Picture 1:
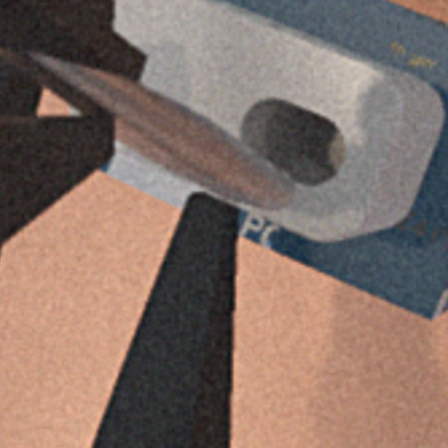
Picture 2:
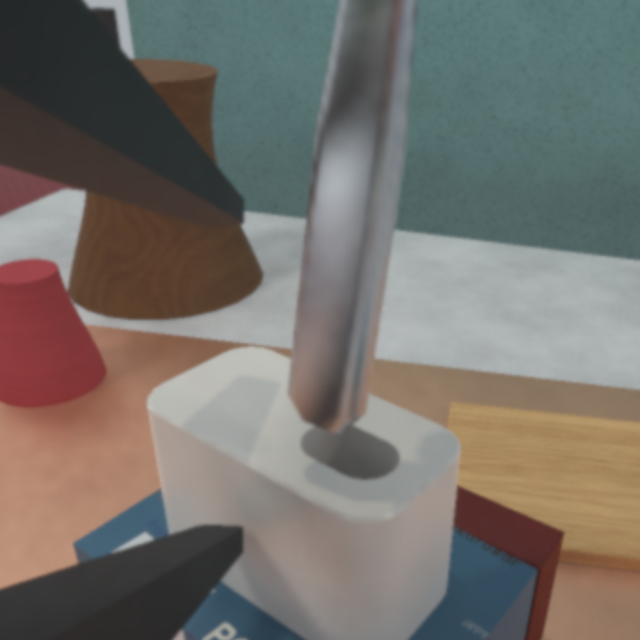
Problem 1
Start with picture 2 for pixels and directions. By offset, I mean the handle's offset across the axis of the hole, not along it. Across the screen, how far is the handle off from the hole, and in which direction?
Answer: 5 mm to the left
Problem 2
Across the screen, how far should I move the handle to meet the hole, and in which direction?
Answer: 5 mm to the right
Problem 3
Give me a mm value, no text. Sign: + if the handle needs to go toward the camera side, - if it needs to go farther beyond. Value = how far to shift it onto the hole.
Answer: -7
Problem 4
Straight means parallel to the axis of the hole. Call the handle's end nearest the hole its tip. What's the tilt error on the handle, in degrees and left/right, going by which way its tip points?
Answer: 8° left
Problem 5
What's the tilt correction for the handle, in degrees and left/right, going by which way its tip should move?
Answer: 8° right
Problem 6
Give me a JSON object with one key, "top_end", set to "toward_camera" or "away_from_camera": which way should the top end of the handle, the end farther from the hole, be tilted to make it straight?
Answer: {"top_end": "toward_camera"}
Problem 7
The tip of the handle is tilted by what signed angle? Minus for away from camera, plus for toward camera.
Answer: +8°
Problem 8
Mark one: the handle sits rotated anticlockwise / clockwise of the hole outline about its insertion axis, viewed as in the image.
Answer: anticlockwise
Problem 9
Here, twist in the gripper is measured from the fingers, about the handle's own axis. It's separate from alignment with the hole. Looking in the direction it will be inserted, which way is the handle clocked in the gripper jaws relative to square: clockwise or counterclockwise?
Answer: Clockwise
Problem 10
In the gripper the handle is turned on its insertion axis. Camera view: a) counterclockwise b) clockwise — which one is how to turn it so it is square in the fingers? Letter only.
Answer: a
